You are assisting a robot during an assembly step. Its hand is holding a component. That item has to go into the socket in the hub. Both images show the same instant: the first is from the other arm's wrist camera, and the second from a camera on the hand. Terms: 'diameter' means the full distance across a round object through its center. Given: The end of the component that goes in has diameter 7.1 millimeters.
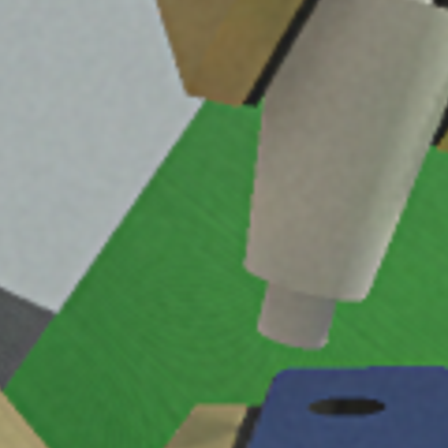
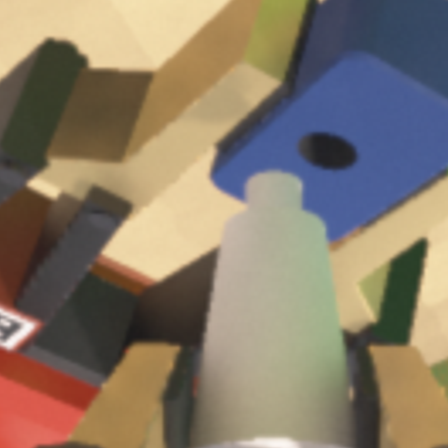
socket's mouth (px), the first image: [346, 406]
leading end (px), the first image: [290, 337]
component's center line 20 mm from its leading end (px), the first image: [341, 146]
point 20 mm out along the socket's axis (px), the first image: [344, 213]
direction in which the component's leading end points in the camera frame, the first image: [-0.26, 0.95, 0.16]
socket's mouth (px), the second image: [327, 151]
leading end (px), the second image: [274, 183]
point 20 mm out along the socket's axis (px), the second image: [294, 281]
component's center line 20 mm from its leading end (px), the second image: [274, 334]
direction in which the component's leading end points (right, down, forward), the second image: [0.00, -0.92, 0.39]
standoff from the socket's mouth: 7.6 mm
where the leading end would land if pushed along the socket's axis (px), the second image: [287, 136]
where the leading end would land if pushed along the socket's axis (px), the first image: [292, 410]
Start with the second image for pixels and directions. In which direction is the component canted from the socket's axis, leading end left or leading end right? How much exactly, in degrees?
14° left
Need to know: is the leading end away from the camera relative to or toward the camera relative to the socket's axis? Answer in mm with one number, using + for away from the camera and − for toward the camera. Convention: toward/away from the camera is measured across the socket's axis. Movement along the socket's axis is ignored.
-1.0
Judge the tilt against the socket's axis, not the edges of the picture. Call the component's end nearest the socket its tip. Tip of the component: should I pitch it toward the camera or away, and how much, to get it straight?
Away, 7°
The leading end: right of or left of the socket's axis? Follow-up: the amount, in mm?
5.6 mm left
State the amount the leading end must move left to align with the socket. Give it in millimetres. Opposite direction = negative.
-5.6
